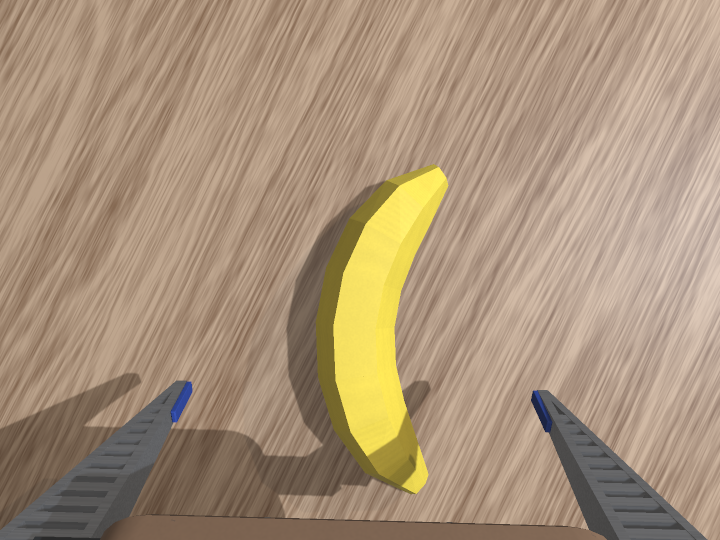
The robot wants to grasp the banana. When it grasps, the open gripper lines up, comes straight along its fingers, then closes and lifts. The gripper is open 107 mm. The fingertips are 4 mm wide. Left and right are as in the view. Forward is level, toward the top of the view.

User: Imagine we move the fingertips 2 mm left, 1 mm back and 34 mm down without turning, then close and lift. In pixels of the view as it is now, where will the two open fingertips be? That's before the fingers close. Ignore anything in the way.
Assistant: (217, 372) and (497, 379)

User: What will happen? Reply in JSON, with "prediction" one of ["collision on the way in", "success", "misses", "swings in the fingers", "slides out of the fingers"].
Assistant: {"prediction": "success"}
